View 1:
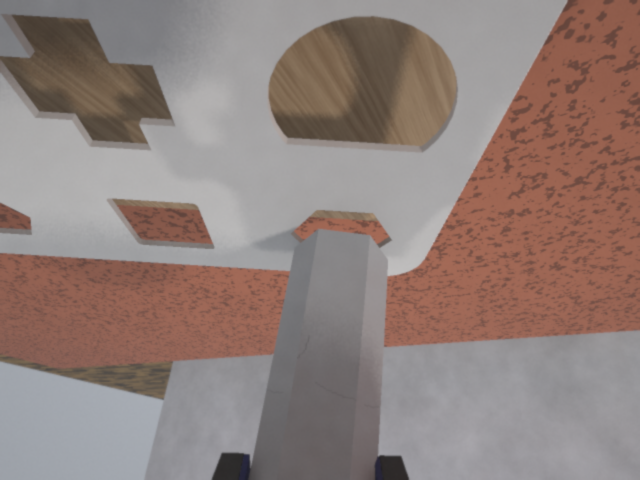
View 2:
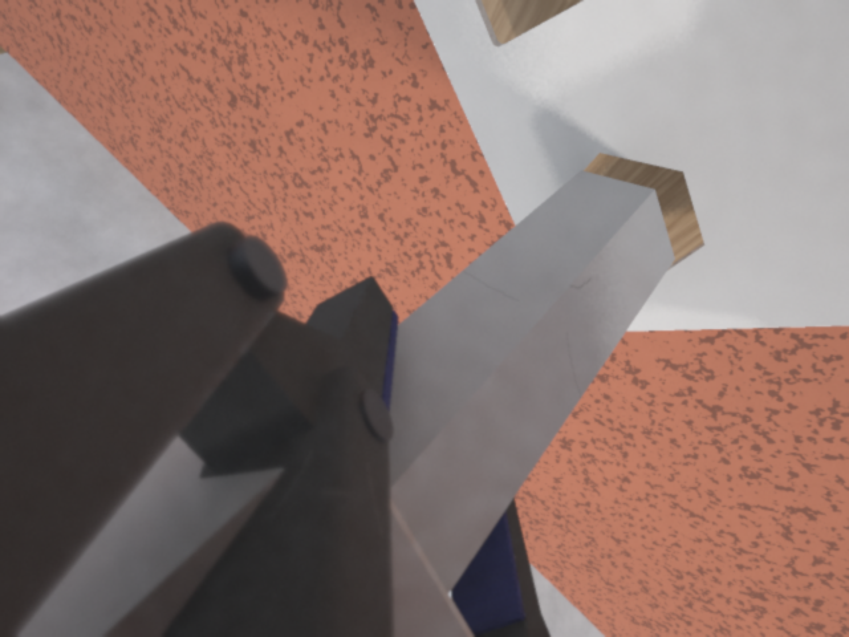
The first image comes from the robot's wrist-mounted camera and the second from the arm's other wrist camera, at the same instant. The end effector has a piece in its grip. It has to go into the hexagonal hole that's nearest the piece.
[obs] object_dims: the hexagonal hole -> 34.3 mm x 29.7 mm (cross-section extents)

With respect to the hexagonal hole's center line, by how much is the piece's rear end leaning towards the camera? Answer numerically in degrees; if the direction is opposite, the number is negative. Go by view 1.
0
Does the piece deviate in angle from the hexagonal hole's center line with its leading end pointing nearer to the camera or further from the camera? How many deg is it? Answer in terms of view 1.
0°
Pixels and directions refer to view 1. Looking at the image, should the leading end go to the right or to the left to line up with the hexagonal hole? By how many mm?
left, 0.1 mm
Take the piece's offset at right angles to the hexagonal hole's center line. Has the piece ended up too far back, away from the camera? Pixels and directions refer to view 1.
Yes
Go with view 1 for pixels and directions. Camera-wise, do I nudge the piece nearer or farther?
nearer
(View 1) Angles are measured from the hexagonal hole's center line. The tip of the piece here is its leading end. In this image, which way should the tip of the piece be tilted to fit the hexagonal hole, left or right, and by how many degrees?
Left, 5 degrees
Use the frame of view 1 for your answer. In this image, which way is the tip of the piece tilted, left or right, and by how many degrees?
Right, 5 degrees
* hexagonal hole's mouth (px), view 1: (341, 237)
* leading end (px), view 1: (341, 253)
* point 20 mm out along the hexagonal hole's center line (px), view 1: (339, 292)
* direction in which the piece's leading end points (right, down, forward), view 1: [0.14, -0.85, 0.52]
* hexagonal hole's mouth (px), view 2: (624, 222)
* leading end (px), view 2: (603, 236)
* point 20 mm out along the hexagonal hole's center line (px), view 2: (590, 270)
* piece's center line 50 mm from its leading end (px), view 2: (486, 364)
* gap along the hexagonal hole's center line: 4.5 mm
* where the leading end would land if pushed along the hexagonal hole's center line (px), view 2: (610, 226)
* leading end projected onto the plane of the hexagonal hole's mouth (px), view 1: (341, 242)
